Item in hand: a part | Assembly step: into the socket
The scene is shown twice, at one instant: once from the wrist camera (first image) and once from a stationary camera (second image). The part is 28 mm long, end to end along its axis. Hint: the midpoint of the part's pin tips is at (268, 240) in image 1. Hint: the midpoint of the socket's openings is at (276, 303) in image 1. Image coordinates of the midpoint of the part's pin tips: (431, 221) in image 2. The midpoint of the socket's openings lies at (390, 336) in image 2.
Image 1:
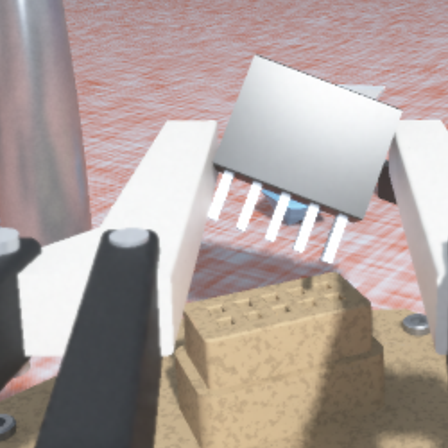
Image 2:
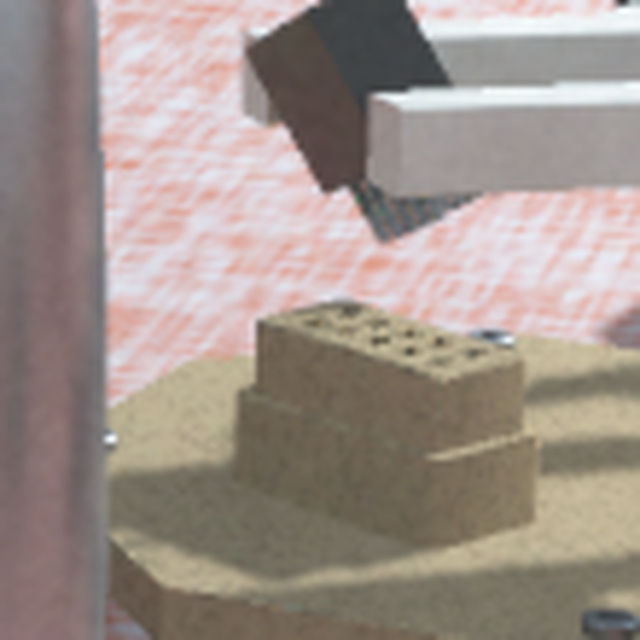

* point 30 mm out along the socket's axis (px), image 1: (268, 139)
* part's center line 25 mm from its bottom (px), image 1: (320, 103)
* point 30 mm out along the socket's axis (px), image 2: (401, 83)
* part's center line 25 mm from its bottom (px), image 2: (325, 30)
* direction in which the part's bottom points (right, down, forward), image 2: [0.48, 0.87, 0.13]
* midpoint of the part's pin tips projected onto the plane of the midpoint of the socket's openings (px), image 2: (426, 335)
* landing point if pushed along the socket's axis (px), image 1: (272, 314)
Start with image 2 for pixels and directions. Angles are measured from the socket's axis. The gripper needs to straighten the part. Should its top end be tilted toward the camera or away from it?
toward
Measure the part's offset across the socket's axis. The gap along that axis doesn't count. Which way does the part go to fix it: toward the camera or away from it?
Toward the camera, 1.2 mm.
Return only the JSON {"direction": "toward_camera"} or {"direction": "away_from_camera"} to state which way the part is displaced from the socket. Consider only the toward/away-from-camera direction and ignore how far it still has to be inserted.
{"direction": "away_from_camera"}
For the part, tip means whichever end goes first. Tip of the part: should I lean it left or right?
Left.
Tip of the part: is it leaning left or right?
Right.
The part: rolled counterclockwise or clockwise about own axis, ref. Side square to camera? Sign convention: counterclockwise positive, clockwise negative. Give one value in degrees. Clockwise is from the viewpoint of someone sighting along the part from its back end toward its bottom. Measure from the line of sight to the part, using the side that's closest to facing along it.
19
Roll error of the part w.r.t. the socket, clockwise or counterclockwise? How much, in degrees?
clockwise, 23°
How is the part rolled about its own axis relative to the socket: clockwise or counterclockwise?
clockwise
